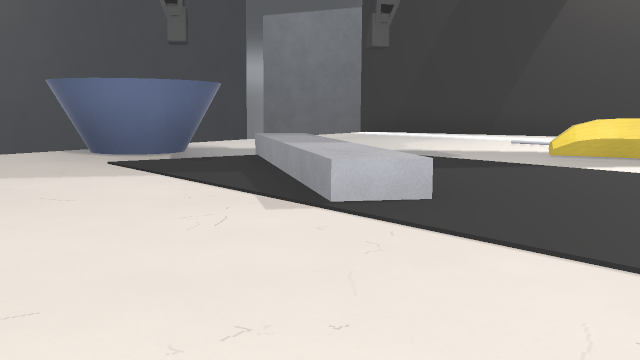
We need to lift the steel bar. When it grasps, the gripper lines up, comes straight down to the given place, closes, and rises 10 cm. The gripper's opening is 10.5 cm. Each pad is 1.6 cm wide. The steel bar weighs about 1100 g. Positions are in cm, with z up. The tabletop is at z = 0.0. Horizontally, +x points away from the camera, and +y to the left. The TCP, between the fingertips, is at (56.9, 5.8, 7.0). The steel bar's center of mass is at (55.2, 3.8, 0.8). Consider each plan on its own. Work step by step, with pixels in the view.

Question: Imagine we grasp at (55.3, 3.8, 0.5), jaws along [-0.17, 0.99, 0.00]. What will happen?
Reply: Open fingertips: (219, 160) and (402, 159)
Their height above the table: 0.5 cm
Way in: clear.
The fingers overlap it by 1.1 cm from their tips.
Width at the pads: 3.9 cm
Once gripped, the pads press on it head-on.
Weight: about 1100 g
Center of mass: (313, 154), 0.1 cm horizontally from the middle of where it's gripped
The pads can hold that.
Answer: It's held firmly, and lifts cleanly.

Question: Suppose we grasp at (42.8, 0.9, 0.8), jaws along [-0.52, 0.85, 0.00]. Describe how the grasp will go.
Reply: Open fingertips: (256, 187) and (495, 171)
Their height above the table: 0.8 cm
Way in: clear.
The fingers overlap it by 0.7 cm from their tips.
They meet a corner or a slope.
That's too steep for friction to hold.
Answer: It slips out as the fingers close.

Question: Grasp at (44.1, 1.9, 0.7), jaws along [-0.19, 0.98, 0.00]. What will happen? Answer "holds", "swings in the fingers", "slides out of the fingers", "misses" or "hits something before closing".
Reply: Open fingertips: (221, 180) and (491, 176)
Their height above the table: 0.7 cm
Way in: clear.
The fingers overlap it by 0.8 cm from their tips.
Width at the pads: 3.8 cm
Once gripped, the pads press on it head-on.
Weight: about 1100 g
Center of mass: (313, 154), 11.4 cm horizontally from the middle of where it's gripped
That's more twist than the pads can resist.
Answer: swings in the fingers

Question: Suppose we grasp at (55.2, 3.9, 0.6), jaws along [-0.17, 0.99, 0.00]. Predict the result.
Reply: Open fingertips: (218, 157) and (402, 156)
Their height above the table: 0.6 cm
Way in: clear.
The fingers overlap it by 0.9 cm from their tips.
Width at the pads: 3.9 cm
Once gripped, the pads press on it head-on.
Weight: about 1100 g
Center of mass: (313, 154), 0.1 cm horizontally from the middle of where it's gripped
The pads can hold that.
Answer: It's held firmly, and lifts cleanly.

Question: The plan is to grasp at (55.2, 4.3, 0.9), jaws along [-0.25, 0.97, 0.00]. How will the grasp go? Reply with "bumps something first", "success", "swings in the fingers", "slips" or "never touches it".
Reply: Open fingertips: (210, 153) and (392, 151)
Their height above the table: 0.9 cm
Way in: clear.
The fingers overlap it by 0.7 cm from their tips.
Width at the pads: 3.8 cm
Once gripped, the pads press on it head-on.
Weight: about 1100 g
Center of mass: (313, 154), 0.1 cm horizontally from the middle of where it's gripped
The pads can hold that.
Answer: success

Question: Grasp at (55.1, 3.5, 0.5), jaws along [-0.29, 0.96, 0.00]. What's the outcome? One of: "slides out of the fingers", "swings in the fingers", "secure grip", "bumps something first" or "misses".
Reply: Open fingertips: (225, 161) and (404, 158)
Their height above the table: 0.5 cm
Way in: clear.
The fingers overlap it by 1.1 cm from their tips.
Width at the pads: 3.9 cm
Once gripped, the pads press on it head-on.
Weight: about 1100 g
Center of mass: (313, 154), 0.2 cm horizontally from the middle of where it's gripped
The pads can hold that.
Answer: secure grip
